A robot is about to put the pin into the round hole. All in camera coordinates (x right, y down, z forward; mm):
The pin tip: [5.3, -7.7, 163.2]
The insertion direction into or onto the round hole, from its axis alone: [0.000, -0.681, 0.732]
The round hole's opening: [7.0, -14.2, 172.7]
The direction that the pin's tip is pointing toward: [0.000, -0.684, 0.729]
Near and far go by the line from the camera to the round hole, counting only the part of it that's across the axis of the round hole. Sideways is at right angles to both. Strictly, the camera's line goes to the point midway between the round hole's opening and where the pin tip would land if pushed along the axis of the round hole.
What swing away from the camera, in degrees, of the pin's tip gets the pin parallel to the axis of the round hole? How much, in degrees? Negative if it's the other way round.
0.3
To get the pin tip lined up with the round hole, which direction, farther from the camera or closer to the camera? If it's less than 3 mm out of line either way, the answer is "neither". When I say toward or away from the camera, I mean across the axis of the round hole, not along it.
neither
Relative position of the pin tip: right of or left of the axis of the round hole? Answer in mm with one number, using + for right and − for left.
-1.6
